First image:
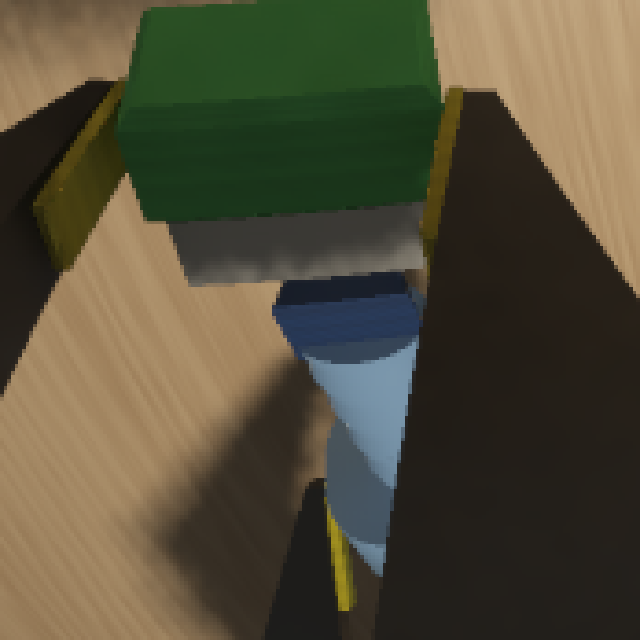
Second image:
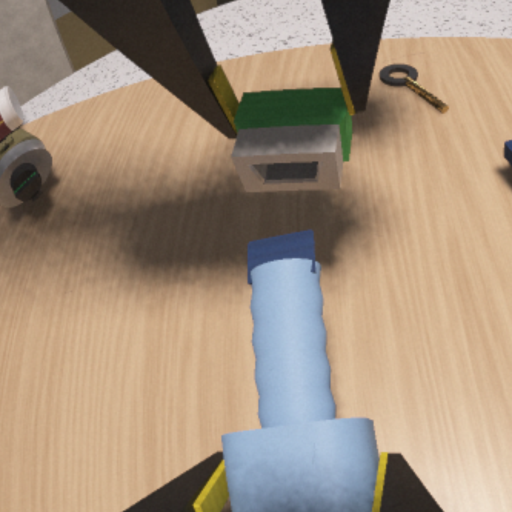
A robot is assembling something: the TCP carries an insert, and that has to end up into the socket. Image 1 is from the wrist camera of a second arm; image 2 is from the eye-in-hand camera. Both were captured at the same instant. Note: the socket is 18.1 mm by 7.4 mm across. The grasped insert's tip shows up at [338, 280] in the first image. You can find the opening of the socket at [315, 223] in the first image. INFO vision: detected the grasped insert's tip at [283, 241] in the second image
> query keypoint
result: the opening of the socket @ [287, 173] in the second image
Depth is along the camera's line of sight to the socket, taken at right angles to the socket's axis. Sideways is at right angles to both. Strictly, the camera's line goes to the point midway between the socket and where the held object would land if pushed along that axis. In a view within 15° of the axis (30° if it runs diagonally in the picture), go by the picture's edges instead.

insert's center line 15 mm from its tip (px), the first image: [372, 348]
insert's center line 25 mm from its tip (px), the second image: [288, 335]
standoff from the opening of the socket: 1.68 cm
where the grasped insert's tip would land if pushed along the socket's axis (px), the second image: [291, 187]
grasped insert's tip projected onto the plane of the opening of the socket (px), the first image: [315, 182]
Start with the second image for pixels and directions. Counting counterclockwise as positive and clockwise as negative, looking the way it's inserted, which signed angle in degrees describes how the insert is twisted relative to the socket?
5°
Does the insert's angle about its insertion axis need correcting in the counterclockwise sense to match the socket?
No.
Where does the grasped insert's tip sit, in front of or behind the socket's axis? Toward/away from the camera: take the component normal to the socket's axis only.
behind
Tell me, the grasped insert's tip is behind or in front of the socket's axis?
behind
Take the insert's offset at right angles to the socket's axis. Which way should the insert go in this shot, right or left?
It should go left.
